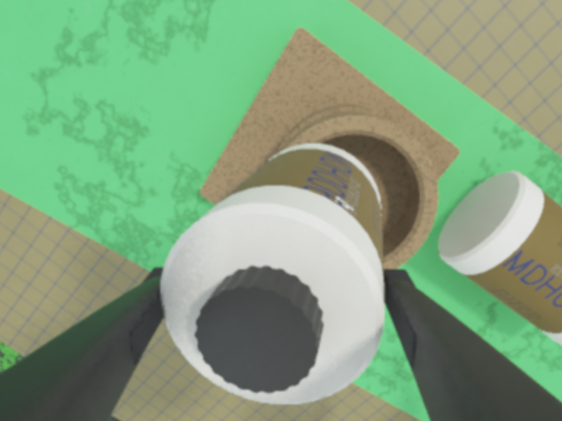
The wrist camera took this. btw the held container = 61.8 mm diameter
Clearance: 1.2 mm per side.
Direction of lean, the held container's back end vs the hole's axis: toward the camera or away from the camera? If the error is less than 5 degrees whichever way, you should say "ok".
ok
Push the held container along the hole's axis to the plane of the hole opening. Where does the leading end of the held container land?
x=313, y=208
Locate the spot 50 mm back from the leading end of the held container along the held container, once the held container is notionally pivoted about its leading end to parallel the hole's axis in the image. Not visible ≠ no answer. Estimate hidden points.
x=314, y=247
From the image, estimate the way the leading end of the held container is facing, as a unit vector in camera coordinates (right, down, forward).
[0.18, -0.42, 0.89]
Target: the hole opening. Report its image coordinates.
x=351, y=205
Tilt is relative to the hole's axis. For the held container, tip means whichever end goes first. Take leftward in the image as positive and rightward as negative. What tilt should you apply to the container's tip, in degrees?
8°
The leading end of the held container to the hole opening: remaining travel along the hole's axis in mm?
4 mm
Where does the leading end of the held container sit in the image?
x=313, y=211
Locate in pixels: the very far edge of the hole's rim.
x=360, y=267
